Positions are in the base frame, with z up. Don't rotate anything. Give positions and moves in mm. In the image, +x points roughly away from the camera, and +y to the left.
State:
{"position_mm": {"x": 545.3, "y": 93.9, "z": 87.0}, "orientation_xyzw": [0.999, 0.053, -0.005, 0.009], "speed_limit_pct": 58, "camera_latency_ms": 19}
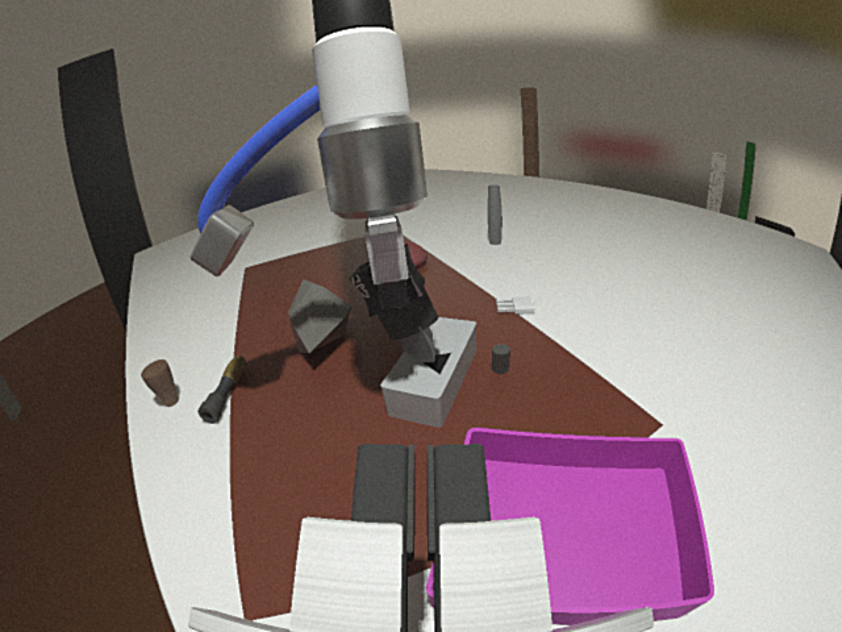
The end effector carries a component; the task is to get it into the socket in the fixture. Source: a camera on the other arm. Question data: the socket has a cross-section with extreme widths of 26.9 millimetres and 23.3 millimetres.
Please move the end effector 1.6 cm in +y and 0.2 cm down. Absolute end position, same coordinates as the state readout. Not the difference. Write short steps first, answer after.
Now at {"x": 545.3, "y": 93.9, "z": 87.0}
Move by {"x": 0.0, "y": 16.0, "z": -2.0}
x: 545.3 + 0.0 = 545.3
y: 93.9 + 16.0 = 109.9
z: 87.0 - 2.0 = 85.0
Final answer: {"x": 545.3, "y": 109.9, "z": 85.0}
